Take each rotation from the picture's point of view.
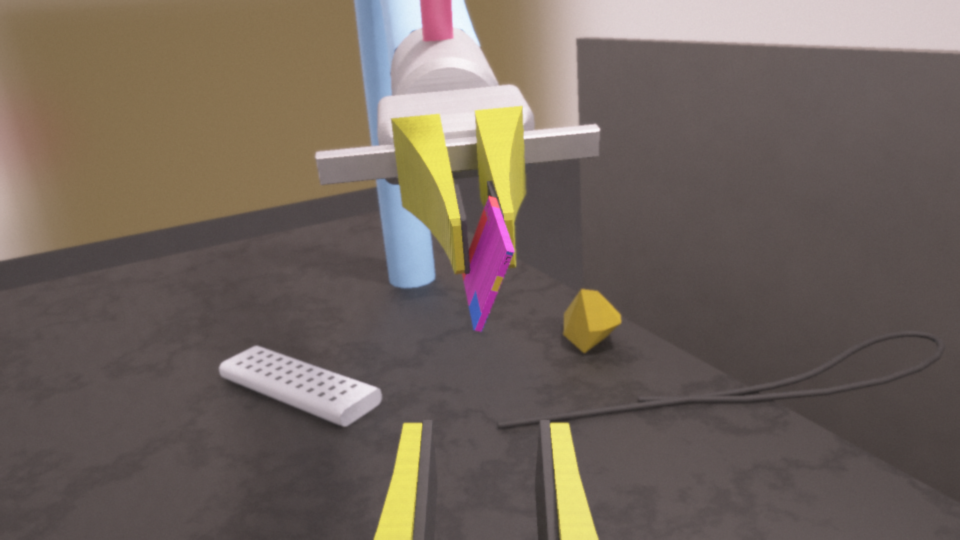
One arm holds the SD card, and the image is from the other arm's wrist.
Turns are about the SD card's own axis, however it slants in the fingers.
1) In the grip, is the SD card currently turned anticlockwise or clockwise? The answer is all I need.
Clockwise

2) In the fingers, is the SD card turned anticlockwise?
No
